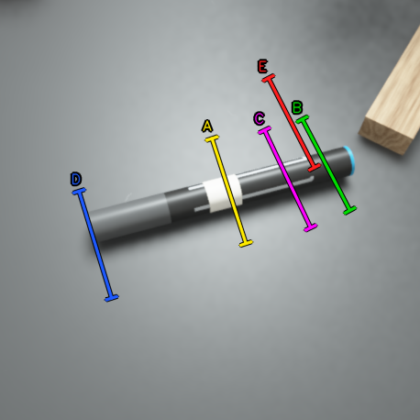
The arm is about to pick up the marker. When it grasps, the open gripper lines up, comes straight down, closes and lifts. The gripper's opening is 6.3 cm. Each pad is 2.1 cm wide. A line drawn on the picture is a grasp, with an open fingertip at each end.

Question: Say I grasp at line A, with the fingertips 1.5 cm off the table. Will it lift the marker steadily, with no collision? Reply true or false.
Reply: false
